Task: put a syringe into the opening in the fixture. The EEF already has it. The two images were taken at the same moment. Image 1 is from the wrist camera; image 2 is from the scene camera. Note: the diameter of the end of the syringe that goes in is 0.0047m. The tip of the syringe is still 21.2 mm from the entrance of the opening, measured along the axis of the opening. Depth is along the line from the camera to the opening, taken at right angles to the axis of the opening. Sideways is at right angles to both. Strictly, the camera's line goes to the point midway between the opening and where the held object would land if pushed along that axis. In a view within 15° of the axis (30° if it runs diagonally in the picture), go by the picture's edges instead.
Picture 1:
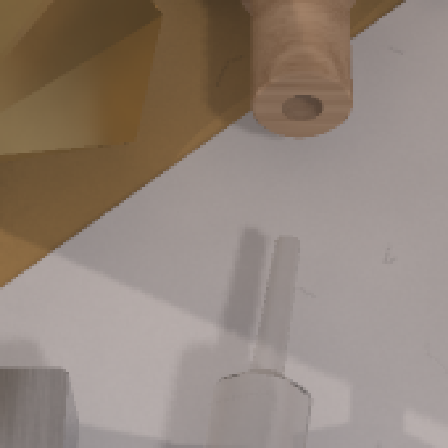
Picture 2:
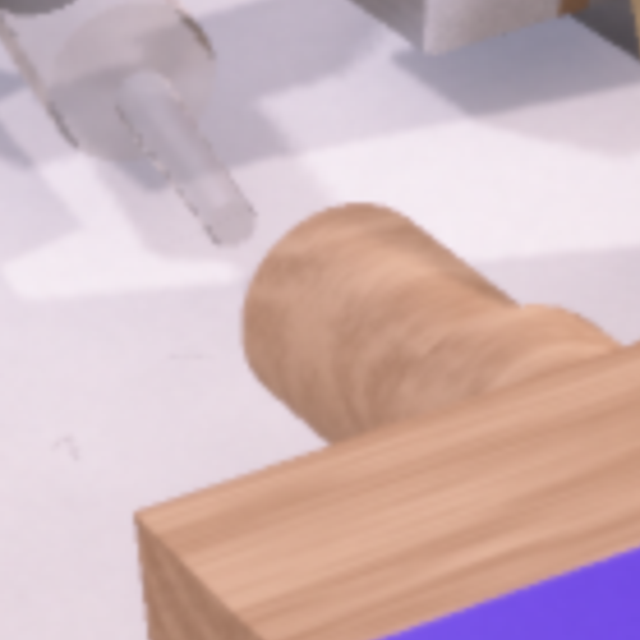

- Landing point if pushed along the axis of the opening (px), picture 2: (369,338)
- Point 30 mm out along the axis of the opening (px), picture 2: (148,145)
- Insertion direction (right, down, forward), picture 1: [0.01, -0.94, 0.33]
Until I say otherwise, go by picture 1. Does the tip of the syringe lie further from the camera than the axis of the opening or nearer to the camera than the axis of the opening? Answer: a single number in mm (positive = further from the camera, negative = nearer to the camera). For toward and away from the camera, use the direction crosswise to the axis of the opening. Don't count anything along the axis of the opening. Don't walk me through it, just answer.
3
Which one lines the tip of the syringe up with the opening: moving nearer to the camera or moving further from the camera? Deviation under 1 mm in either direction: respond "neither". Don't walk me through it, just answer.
Nearer
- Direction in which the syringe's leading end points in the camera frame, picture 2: [0.31, 0.44, -0.84]
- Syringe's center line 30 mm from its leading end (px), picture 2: (113,55)
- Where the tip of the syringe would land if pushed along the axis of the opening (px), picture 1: (286,122)
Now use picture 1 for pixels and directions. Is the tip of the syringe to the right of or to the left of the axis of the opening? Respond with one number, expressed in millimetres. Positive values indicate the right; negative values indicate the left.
-2
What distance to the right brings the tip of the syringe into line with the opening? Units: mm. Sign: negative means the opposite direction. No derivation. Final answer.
2
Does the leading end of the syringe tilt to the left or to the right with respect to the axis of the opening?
Right
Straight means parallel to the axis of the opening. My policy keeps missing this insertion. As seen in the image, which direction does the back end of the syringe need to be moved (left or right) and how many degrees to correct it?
Right, 9 degrees
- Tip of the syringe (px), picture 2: (232,224)
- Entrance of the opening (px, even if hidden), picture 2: (337,303)
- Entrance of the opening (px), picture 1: (302,108)
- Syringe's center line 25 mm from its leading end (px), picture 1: (263,395)
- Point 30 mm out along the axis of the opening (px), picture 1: (305,284)
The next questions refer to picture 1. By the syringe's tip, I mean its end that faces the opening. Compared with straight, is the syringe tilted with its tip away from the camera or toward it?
It's tilted with its tip away from the camera.
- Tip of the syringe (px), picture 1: (288,242)
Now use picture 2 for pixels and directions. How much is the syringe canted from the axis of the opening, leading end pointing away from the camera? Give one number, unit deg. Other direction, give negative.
-4
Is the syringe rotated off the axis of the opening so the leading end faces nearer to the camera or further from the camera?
Nearer
